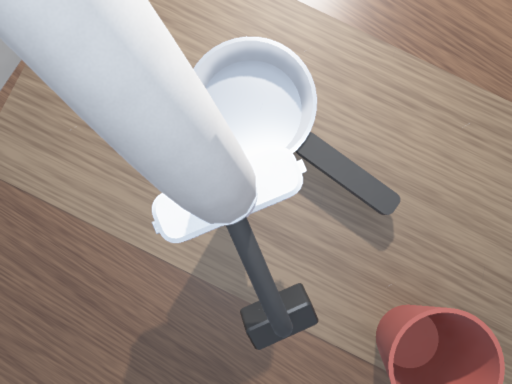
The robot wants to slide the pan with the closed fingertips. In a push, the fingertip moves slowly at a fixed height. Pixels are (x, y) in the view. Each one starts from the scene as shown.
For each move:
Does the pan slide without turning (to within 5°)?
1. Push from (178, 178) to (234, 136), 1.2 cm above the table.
Yes
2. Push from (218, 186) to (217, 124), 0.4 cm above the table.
No
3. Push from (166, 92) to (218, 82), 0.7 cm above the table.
No
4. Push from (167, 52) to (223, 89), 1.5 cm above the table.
Yes
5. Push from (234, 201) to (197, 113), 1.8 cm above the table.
No
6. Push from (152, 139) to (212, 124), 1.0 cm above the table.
Yes
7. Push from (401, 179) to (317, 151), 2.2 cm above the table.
No
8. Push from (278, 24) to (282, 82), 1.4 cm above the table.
No
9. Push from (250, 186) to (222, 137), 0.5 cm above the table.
No
